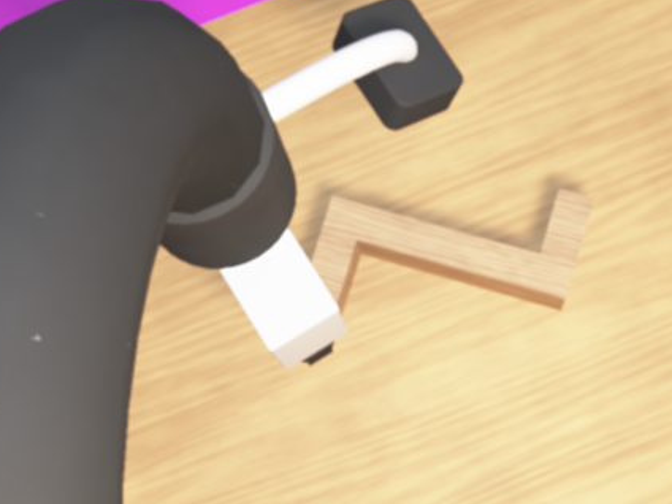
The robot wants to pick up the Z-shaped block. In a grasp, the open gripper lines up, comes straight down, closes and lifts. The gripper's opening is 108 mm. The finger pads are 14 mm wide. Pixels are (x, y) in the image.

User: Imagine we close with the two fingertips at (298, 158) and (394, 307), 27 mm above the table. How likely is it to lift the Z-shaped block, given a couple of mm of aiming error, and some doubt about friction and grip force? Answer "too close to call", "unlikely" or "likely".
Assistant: likely
